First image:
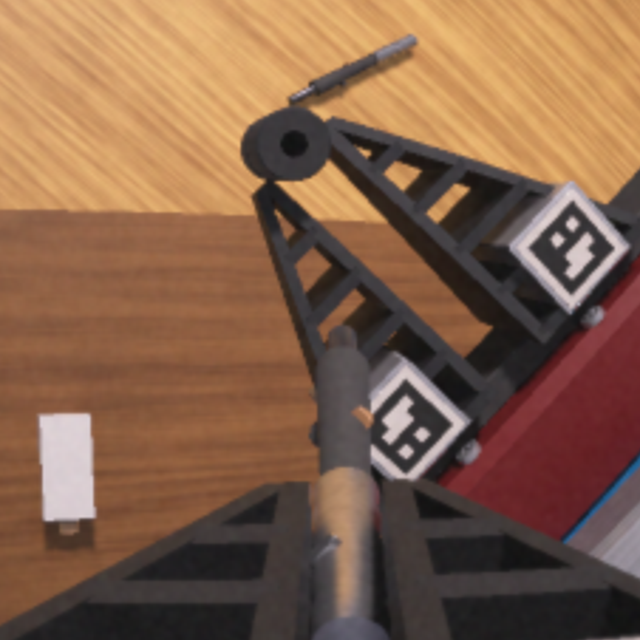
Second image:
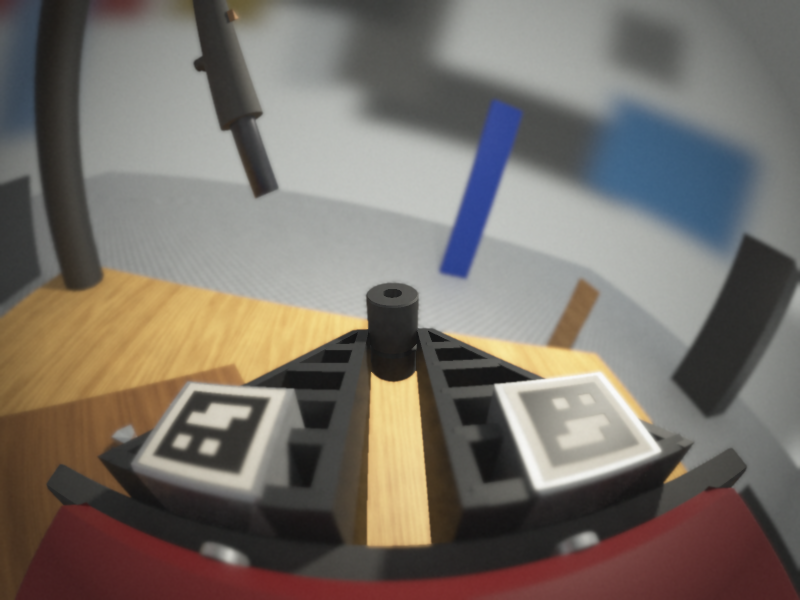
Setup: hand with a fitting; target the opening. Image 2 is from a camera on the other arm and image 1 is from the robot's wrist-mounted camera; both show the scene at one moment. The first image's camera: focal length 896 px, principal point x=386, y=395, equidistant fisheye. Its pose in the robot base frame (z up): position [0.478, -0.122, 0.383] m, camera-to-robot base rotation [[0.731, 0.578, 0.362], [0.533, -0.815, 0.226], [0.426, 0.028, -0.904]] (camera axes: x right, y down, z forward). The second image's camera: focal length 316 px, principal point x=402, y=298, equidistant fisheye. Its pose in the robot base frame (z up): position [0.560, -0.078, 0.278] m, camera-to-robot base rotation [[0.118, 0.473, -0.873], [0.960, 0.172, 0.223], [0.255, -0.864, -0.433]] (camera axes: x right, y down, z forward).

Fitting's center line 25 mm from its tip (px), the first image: x=343, y=415
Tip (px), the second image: x=267, y=194
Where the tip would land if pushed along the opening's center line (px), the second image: x=293, y=346

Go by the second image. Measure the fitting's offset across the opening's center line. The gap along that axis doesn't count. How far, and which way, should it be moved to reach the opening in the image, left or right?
21.7 mm right
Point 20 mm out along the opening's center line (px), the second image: x=391, y=209
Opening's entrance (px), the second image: x=392, y=293

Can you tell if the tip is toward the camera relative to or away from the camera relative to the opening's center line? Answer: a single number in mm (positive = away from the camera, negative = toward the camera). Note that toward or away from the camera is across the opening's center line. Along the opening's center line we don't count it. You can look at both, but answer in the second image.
-17.3

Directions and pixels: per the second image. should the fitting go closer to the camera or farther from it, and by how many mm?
farther from the camera, 17.3 mm
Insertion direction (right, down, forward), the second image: [0.00, 0.88, 0.48]
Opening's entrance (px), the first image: x=294, y=143
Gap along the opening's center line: 27.7 mm
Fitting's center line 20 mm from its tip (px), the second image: x=228, y=77

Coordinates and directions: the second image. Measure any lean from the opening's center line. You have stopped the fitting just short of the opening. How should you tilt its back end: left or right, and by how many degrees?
Right, 16°

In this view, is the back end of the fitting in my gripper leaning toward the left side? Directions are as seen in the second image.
Yes
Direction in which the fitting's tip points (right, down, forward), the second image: [0.28, 0.85, 0.44]
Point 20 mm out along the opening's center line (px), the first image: x=319, y=138

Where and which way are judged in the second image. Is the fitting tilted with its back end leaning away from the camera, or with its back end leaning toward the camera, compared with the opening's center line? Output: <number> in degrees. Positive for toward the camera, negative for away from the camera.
-4

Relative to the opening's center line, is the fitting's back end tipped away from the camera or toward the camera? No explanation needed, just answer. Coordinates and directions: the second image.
Away
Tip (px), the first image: x=341, y=338
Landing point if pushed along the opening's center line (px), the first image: x=304, y=309
